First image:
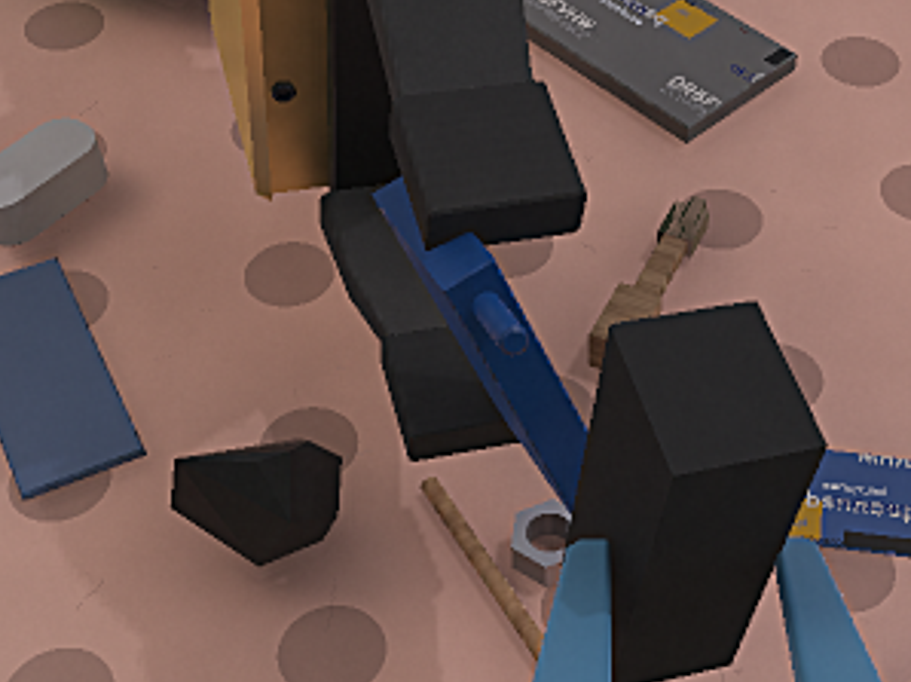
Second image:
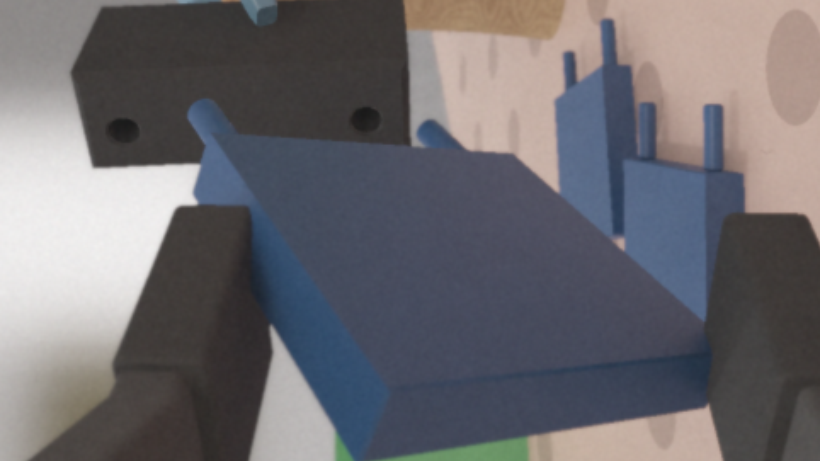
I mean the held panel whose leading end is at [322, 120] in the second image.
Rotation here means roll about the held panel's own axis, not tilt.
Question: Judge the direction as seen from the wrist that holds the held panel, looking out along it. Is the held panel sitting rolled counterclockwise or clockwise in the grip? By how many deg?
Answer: Clockwise, 23.5°

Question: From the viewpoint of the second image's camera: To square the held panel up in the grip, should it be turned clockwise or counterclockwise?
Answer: Counterclockwise

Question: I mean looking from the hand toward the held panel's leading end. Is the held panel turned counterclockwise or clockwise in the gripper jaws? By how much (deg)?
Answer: Clockwise, 23.5°

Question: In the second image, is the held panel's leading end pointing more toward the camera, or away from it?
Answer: Away

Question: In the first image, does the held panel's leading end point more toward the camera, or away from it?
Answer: Toward
